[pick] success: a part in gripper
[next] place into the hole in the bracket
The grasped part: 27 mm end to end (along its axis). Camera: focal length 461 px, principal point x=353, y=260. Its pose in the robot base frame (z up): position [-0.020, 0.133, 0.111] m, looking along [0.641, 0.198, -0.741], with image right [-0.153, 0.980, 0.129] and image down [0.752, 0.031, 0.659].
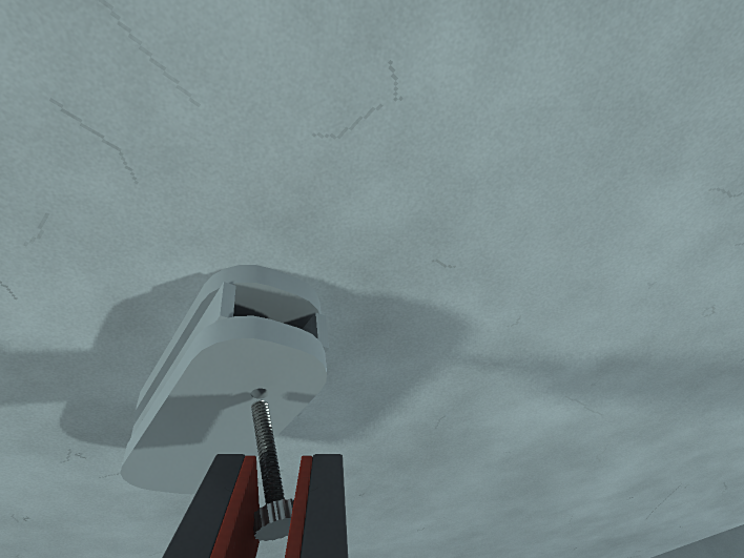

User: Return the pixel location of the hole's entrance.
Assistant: x=259, y=393
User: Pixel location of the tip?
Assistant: x=259, y=404
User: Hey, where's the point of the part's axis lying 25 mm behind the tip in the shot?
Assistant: x=277, y=516
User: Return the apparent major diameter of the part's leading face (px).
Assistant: 17 px
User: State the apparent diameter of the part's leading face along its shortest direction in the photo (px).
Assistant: 9 px
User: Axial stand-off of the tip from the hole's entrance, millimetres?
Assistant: 3.3 mm
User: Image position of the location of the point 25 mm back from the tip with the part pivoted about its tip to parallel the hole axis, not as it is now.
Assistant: x=256, y=520
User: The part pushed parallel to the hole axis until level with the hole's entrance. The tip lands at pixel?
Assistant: x=259, y=392
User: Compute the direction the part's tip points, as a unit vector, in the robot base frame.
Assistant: [0.02, -0.16, -0.99]
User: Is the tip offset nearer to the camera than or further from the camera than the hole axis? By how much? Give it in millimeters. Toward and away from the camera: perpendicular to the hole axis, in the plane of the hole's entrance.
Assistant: Nearer, 0.6 mm
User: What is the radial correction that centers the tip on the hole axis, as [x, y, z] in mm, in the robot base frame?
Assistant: [0.6, 0.0, 0.0]
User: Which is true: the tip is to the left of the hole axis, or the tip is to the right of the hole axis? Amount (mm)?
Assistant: 0.0 mm
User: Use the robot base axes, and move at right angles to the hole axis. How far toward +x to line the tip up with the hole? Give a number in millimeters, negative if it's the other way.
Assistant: 0.6
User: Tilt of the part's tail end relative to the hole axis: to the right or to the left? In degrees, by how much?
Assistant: Right, 9 degrees
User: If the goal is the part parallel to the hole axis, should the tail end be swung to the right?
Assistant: No
